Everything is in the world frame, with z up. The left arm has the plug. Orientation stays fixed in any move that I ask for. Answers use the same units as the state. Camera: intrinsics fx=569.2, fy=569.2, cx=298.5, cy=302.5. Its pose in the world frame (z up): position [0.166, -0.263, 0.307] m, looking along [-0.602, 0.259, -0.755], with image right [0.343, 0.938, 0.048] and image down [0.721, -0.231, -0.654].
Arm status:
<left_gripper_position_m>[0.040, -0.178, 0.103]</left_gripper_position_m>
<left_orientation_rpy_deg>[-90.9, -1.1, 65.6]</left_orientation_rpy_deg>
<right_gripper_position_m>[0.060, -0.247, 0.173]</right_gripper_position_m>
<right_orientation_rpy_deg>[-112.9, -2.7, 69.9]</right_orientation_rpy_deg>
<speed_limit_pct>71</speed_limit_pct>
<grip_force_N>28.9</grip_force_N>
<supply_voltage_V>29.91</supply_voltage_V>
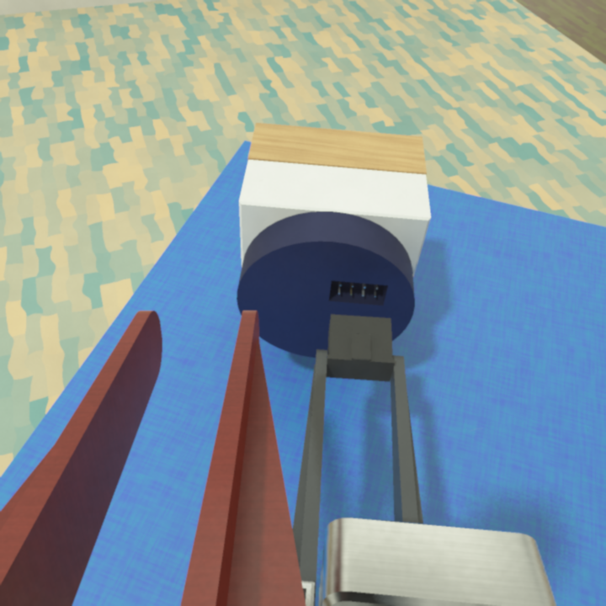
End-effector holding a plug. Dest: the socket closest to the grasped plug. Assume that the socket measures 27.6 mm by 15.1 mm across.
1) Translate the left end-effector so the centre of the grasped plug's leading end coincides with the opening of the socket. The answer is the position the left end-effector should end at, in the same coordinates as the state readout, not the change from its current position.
[0.018, -0.168, 0.098]

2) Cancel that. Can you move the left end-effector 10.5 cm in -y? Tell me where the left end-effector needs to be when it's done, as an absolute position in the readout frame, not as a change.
[0.040, -0.283, 0.103]
